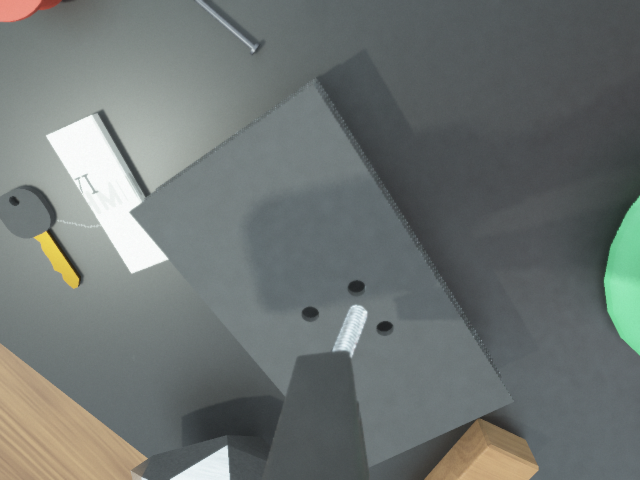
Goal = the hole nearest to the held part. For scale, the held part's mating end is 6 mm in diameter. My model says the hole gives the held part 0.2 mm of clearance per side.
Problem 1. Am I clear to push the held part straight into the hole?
No. Tilt the held part's rear end 19° to the right and 10° toward the viewer, pivoting on its tip. Then guide it straight in.
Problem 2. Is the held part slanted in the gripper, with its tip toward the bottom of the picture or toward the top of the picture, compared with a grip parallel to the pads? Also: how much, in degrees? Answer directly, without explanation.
8° up
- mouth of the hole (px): (356, 288)
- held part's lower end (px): (358, 311)
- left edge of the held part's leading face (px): (350, 310)
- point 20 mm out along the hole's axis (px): (359, 319)
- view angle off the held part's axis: 45°
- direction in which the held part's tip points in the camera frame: [0.33, -0.54, 0.78]
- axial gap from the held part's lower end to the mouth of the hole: 15.5 mm
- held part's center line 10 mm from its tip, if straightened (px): (360, 329)
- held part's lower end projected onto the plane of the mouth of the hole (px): (356, 288)
